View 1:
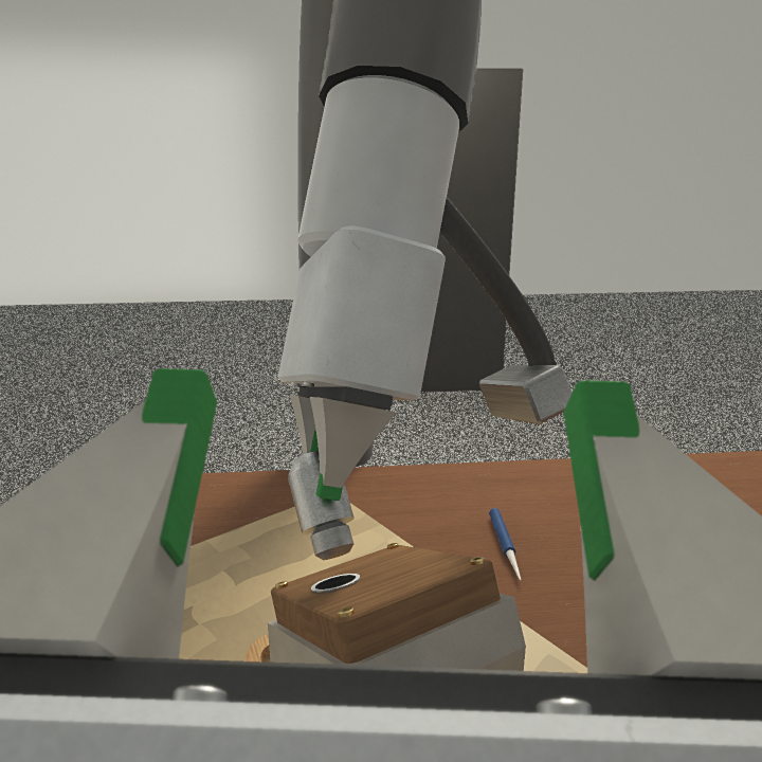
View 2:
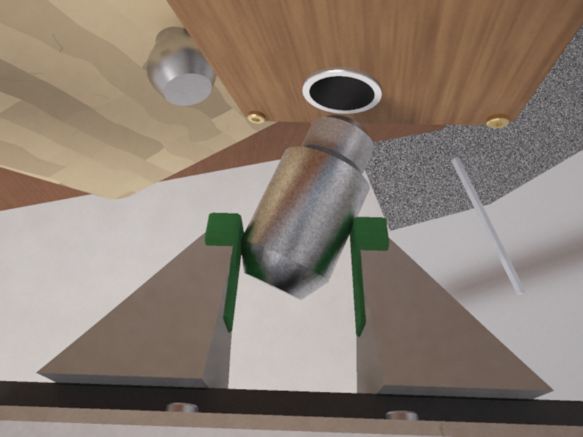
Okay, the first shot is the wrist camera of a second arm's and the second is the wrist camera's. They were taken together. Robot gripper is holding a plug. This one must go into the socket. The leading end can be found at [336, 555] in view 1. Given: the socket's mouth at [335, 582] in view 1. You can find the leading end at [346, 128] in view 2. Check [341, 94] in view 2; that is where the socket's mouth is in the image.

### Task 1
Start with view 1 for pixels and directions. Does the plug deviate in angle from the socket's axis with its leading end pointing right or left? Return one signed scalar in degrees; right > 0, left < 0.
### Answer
2

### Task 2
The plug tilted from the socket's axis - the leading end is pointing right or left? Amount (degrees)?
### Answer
2° right

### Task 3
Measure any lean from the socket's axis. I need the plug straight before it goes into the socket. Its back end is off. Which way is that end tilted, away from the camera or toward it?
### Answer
Away from the camera.

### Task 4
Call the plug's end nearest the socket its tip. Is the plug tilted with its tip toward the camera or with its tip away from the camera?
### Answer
It's tilted 18° with its tip toward the camera.

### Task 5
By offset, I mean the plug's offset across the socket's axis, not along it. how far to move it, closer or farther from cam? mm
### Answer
farther, 2 mm

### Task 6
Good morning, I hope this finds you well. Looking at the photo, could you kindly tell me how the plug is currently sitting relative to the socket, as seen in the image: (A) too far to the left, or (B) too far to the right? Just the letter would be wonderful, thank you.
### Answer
B

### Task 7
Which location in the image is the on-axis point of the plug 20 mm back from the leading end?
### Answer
[324, 513]

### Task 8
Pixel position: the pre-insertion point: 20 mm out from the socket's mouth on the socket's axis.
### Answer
[325, 538]

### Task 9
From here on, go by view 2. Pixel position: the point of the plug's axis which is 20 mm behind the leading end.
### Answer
[317, 191]

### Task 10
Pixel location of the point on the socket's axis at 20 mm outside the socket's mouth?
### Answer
[334, 159]

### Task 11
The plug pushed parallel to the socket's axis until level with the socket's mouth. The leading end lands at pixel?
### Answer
[350, 90]

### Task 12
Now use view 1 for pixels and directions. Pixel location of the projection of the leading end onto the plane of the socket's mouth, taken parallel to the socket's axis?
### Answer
[341, 581]
